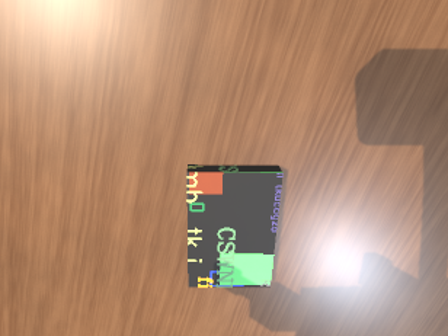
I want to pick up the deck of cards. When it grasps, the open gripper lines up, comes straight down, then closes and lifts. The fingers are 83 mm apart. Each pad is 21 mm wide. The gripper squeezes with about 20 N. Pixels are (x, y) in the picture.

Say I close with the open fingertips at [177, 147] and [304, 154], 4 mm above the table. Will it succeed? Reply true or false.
false
